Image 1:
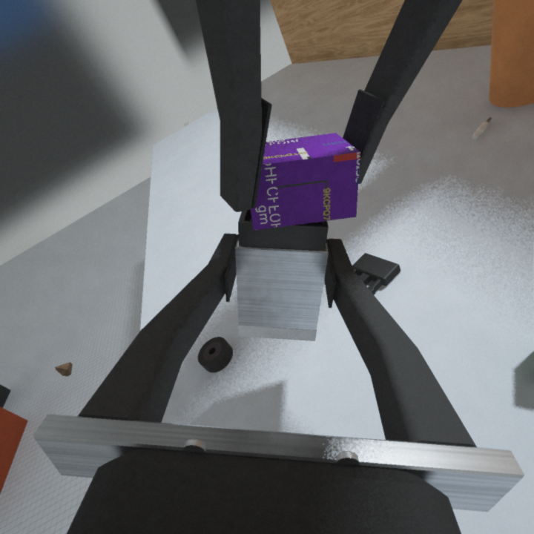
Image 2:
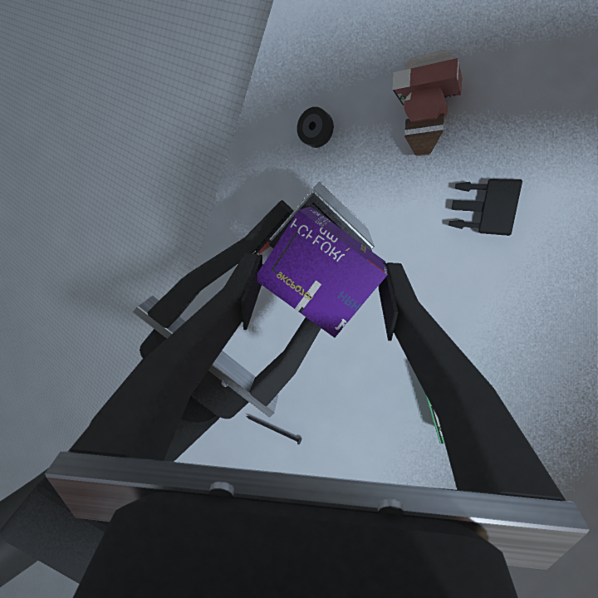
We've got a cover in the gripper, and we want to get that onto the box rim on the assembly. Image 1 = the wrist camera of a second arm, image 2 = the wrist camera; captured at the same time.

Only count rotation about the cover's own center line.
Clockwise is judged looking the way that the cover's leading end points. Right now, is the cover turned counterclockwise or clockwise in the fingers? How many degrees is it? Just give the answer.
31° clockwise

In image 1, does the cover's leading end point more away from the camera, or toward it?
away

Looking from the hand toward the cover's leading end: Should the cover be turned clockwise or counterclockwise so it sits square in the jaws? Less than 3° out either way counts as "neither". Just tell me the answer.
counterclockwise

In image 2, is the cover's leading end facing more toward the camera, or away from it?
away
